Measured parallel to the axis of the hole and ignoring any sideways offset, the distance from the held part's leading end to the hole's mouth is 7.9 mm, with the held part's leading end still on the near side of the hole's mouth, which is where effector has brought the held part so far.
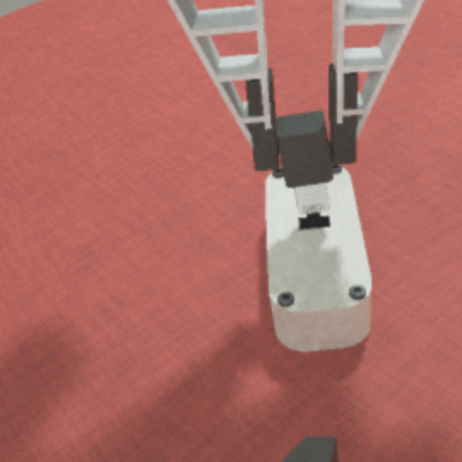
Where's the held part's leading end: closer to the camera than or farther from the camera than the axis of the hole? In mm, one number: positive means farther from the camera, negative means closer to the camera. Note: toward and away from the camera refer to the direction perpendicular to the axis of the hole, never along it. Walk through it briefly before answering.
Tip at (313, 207), hole at (314, 222)
Gap along the axis ≈ 7.9 mm
Pushed straight in, it lands at (314, 223)
Its miss has a component of 1.5 px closer to the camera
Scale that way ≈ 1.76 px/mm
Offset = 1.5 / 1.76 = 0.9 mm
=> -0.9
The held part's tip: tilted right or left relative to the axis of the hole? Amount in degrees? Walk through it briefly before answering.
Tip at (313, 207)
30 mm back along its center line: (303, 138)
If it were straight, that would be at (310, 137)
The difference has a component of 7.6 px left
At about 3.02 px/mm, that's 7.6 / 3.02 = 2.5 mm
Its rear end leans asin(2.5 / 30) = 5° that way, so its tip points right
=> Right, 5°
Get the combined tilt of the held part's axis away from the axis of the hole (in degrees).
5°
